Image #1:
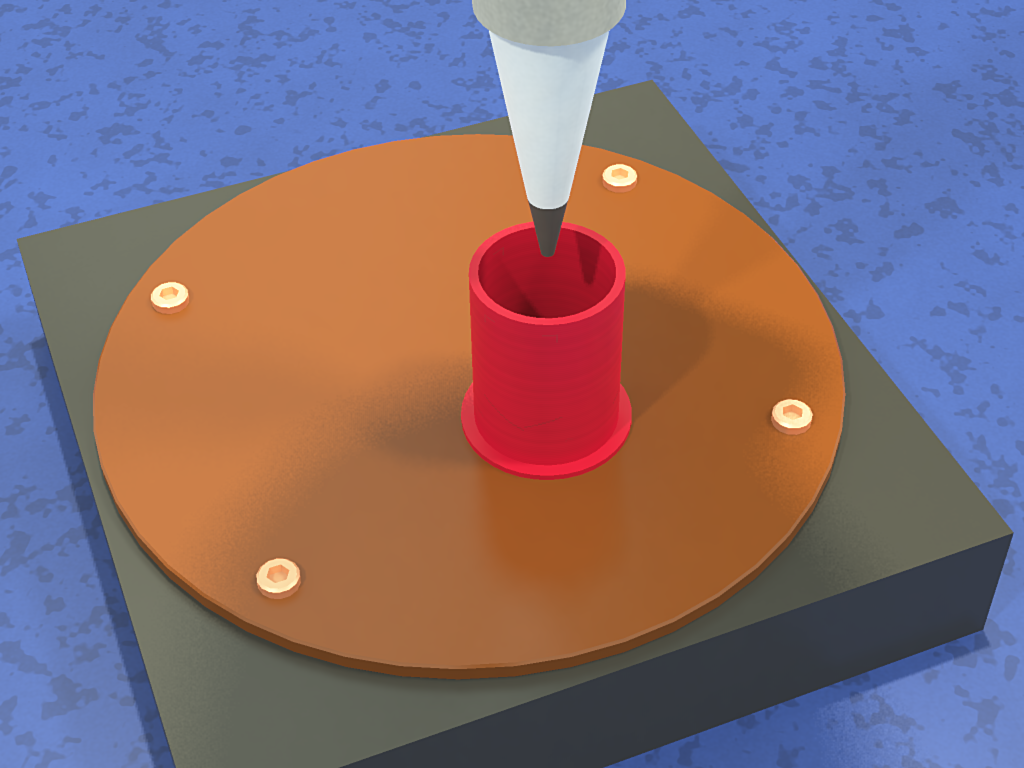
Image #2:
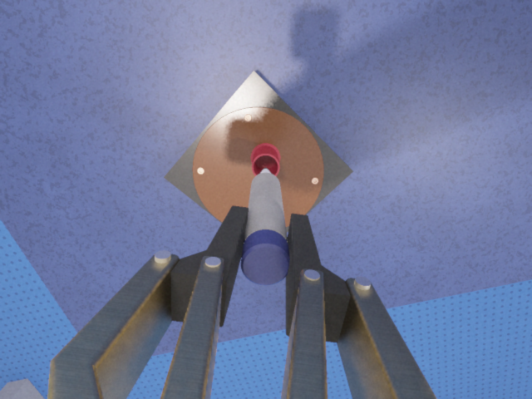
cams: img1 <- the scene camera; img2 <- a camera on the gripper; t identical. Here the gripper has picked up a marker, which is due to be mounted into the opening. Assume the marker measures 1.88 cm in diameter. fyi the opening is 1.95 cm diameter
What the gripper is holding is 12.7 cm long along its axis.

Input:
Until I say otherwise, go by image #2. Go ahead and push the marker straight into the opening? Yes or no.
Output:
Yes. It's lined up and straight, so guide it straight in.
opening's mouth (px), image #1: (547, 271)
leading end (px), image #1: (547, 252)
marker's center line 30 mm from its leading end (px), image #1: (548, 72)
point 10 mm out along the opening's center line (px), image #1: (547, 216)
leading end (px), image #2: (265, 168)
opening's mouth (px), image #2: (265, 167)
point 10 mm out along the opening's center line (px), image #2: (265, 171)
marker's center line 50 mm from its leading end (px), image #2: (265, 191)
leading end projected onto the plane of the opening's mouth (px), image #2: (265, 167)
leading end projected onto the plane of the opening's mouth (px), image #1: (547, 271)
